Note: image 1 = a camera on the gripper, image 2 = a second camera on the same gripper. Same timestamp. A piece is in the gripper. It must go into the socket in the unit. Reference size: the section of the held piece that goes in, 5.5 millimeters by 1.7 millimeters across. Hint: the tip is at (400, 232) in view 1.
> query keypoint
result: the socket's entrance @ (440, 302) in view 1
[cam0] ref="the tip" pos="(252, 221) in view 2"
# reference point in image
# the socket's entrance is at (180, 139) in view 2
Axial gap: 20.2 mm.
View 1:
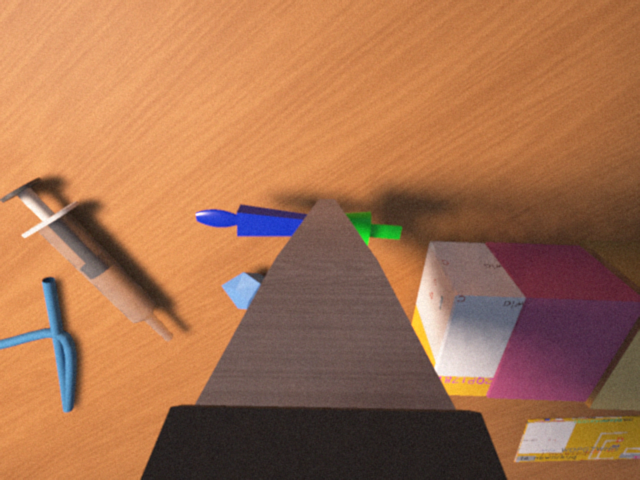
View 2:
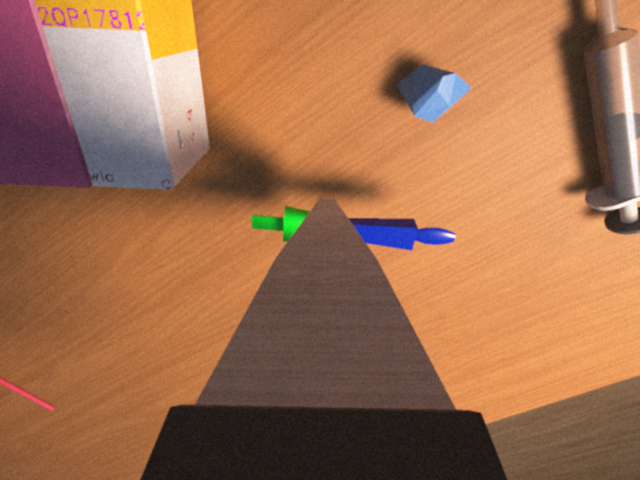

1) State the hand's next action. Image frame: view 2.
Swing the piece's rear end 2 degrees up in the image, pivoting on its tip. Move the piece 26.0 mm up in the image and 14.4 mm toward the camera. Then slide it straight in.
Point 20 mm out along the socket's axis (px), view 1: (391, 300)
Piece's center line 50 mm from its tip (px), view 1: (263, 221)
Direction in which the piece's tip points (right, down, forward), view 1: [1.00, 0.07, 0.03]
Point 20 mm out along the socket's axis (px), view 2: (244, 142)
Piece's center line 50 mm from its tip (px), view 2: (389, 232)
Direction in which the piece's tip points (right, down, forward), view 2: [-1.00, -0.08, -0.02]
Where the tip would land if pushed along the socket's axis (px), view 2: (196, 218)
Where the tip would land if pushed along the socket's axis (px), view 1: (455, 234)
